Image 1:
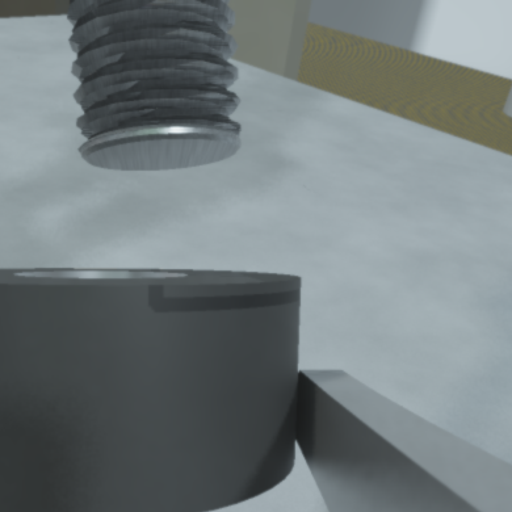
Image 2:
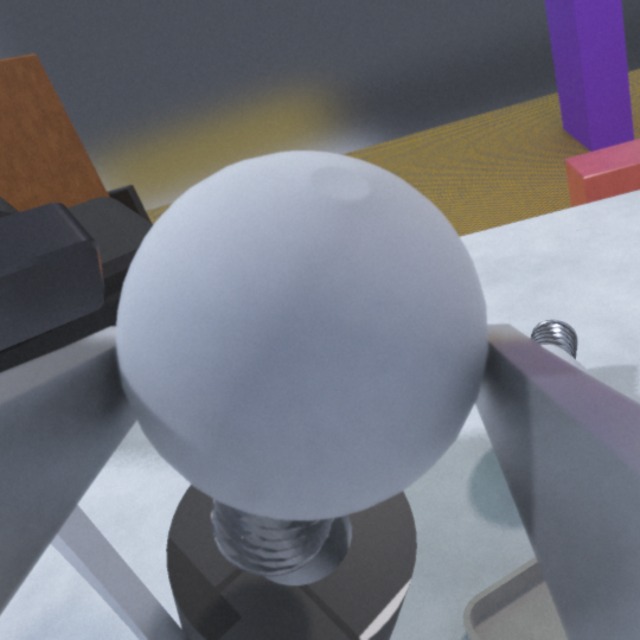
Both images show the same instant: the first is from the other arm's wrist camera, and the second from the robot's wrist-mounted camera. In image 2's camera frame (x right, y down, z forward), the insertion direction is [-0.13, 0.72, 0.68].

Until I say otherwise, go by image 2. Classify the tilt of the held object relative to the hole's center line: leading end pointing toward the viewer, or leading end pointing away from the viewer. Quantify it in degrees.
0°
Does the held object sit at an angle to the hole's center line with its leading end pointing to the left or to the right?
left
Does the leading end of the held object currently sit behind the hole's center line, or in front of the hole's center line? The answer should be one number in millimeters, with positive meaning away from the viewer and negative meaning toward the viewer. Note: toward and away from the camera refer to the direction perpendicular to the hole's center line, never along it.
-7.2
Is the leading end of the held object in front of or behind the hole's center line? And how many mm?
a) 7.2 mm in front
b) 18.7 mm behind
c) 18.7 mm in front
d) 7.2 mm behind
a
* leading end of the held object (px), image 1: (161, 156)
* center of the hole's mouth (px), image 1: (102, 274)
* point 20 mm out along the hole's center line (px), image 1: (100, 143)
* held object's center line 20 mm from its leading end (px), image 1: (151, 23)
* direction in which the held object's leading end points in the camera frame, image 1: [0.07, 0.99, 0.09]
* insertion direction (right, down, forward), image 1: [-0.01, 0.99, 0.16]
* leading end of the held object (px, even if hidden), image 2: (271, 521)
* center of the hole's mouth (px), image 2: (297, 531)
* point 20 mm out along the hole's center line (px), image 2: (299, 488)
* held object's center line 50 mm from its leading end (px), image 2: (302, 371)
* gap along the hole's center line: 18.3 mm
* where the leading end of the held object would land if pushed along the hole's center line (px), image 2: (271, 560)
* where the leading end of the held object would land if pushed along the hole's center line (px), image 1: (161, 274)
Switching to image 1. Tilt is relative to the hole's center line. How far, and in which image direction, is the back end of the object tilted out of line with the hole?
4° to the left
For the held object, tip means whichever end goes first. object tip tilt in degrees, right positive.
4
